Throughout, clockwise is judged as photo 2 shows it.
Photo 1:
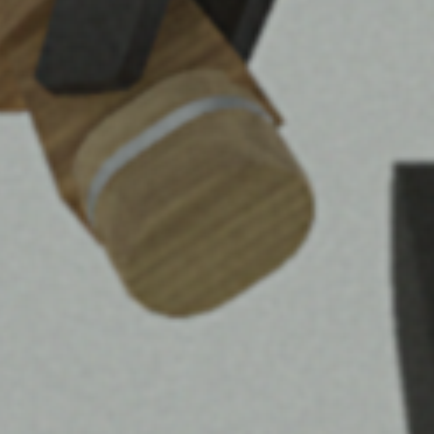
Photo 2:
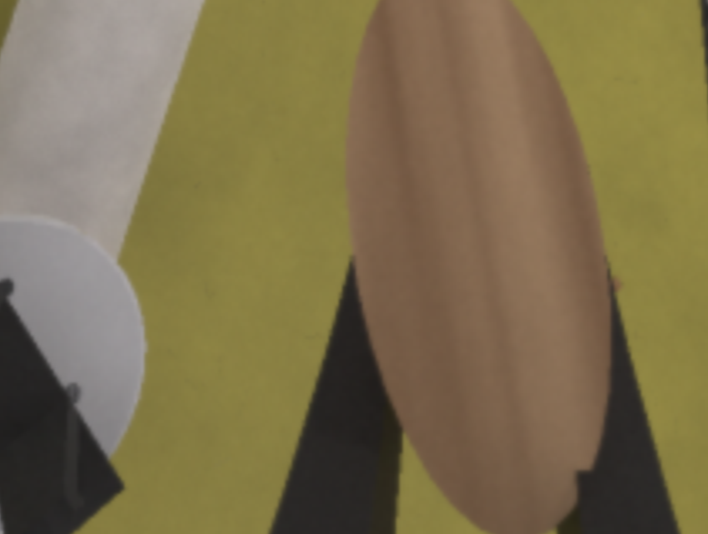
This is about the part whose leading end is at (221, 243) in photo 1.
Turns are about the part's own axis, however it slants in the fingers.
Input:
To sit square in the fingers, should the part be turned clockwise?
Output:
yes

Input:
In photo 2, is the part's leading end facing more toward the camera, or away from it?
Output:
away
